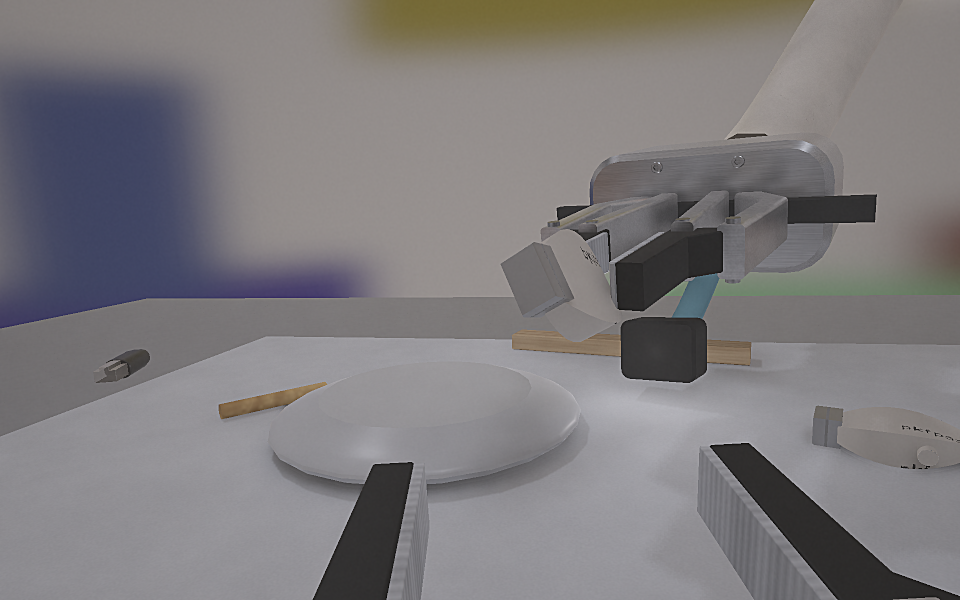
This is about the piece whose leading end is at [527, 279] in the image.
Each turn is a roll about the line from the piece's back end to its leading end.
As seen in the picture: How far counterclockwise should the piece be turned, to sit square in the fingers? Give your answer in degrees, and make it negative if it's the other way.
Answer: -31
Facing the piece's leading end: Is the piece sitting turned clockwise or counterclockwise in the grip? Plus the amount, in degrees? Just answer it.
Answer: counterclockwise, 31°
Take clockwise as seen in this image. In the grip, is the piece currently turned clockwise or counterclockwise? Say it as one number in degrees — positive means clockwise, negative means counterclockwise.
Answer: -31
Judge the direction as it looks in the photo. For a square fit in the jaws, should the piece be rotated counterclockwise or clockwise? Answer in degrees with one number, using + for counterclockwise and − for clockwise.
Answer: -31
